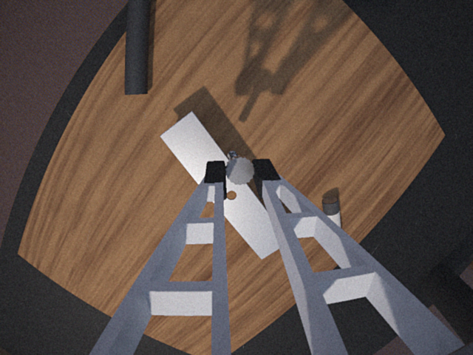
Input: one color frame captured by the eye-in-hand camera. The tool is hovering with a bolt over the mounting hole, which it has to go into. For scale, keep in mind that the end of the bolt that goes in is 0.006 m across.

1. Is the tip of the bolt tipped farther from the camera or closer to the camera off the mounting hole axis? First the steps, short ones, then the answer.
If it were straight, the bolt would be seen about 15° from end-on
It's seen about 12° from end-on
Its rear end leans 15 - 12 = 3° closer to the camera, so its tip points farther from the camera
=> farther
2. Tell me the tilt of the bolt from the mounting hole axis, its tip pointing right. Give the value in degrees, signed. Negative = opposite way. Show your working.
Tip at (232, 155)
30 mm back along its center line: (237, 165)
If it were straight, that would be at (236, 168)
The difference has a component of 1.9 px right
At about 1.87 px/mm, that's 1.9 / 1.87 = 1.0 mm
Its rear end leans asin(1.0 / 30) = 2° that way, so its tip points left
=> -2
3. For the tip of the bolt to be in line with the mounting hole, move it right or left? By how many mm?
6.1 mm left
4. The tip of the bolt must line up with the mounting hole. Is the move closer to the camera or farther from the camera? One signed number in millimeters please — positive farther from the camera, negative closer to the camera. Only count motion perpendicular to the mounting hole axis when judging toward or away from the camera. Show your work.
Tip at (232, 155), mounting hole at (231, 195)
Gap along the axis ≈ 5.8 mm
Pushed straight in, it lands at (231, 152)
Its miss has a component of 41.6 px closer to the camera
Scale that way ≈ 1.39 px/mm
Offset = 41.6 / 1.39 = 29.9 mm
=> +29.9
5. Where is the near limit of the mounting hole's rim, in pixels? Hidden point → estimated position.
(230, 190)
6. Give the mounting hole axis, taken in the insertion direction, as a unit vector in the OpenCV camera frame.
[-0.08, -0.33, 0.94]
